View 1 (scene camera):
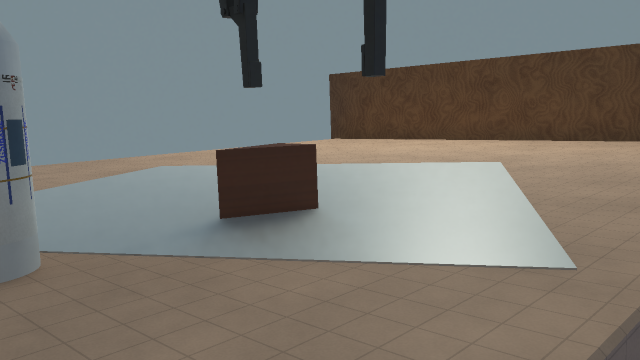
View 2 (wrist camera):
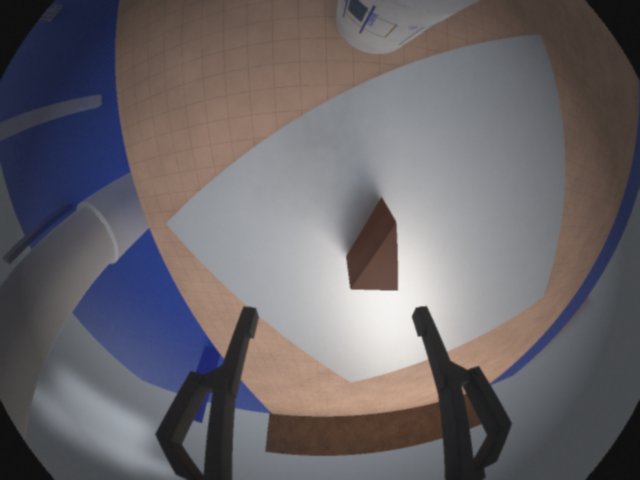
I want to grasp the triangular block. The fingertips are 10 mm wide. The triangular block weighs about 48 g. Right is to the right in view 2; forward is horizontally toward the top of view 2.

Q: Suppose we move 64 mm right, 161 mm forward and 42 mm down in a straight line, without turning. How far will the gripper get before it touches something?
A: About 166 mm
